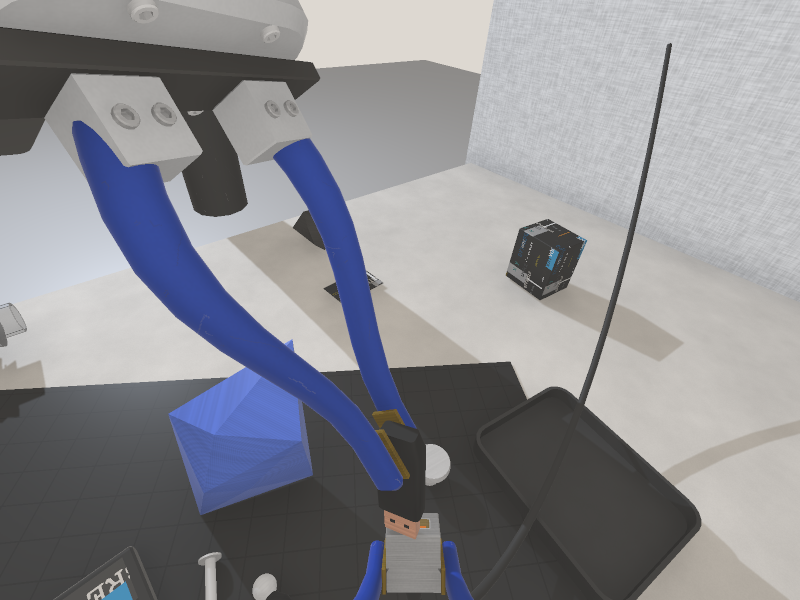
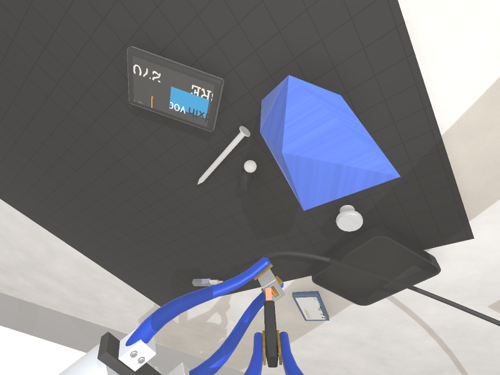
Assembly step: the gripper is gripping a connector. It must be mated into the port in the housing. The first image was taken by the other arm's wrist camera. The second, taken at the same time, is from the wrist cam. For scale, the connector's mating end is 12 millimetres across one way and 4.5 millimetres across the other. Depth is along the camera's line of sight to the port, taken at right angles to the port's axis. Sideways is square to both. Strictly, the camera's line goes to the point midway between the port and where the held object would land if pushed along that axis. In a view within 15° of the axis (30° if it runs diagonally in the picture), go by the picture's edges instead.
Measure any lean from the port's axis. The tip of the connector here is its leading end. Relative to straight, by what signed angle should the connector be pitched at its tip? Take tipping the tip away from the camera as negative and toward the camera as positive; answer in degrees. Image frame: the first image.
+20°
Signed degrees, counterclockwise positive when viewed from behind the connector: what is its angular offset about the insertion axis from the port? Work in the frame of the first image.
-23
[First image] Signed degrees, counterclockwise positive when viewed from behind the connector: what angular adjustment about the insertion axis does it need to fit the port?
+23
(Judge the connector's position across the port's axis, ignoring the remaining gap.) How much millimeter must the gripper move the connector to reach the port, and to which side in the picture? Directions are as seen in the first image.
3.9 mm to the right
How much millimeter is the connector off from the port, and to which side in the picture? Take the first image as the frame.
3.9 mm to the left
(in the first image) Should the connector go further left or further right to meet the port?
right
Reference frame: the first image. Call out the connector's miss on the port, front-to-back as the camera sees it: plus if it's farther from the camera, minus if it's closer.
-3.9 mm
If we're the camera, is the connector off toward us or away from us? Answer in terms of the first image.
toward us
